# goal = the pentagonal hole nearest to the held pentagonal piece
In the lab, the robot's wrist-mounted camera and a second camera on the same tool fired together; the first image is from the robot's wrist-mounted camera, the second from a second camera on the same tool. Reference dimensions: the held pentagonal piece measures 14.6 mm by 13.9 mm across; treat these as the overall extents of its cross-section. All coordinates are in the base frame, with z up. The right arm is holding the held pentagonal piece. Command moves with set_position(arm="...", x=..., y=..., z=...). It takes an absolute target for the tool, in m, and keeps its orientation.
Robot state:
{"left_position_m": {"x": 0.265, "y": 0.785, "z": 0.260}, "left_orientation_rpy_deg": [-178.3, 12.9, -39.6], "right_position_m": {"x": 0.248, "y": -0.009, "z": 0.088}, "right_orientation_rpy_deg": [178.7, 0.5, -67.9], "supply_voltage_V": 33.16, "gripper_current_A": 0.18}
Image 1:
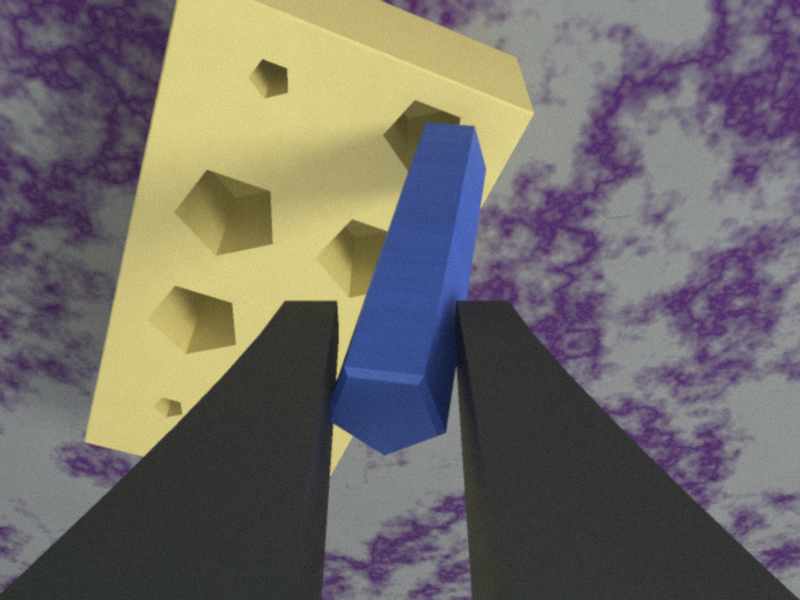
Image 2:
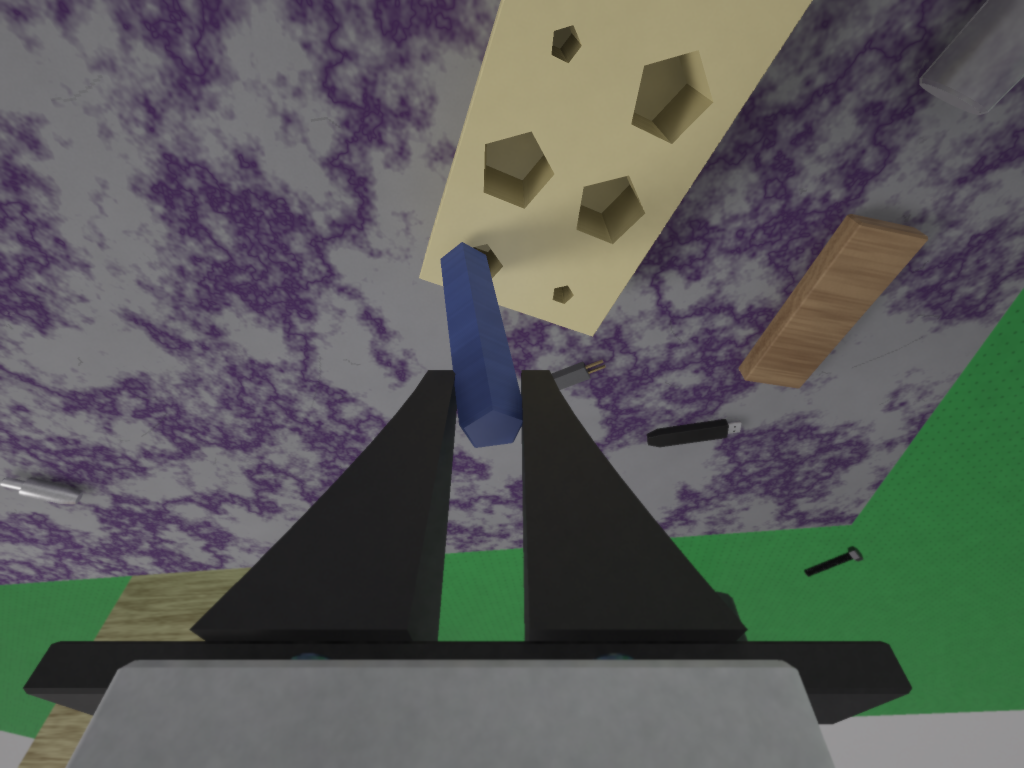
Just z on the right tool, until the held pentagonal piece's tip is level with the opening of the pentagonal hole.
set_position(arm="right", x=0.248, y=-0.009, z=0.086)
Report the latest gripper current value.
0.18 A
